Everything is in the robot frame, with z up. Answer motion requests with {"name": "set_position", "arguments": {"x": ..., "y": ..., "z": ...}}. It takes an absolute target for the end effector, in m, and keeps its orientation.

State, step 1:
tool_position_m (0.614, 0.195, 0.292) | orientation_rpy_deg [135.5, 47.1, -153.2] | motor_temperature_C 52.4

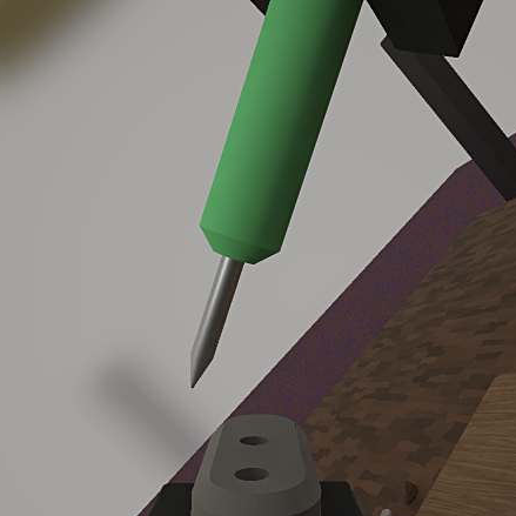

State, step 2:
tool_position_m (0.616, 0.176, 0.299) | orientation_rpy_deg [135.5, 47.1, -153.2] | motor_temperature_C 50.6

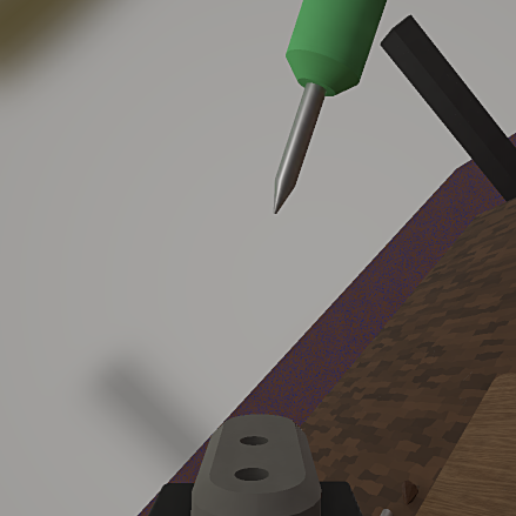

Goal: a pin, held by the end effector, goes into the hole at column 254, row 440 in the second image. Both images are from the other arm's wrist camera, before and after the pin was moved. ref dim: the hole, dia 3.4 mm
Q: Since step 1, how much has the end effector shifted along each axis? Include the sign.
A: (0.002, -0.019, 0.007)
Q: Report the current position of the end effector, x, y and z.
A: (0.616, 0.176, 0.299)
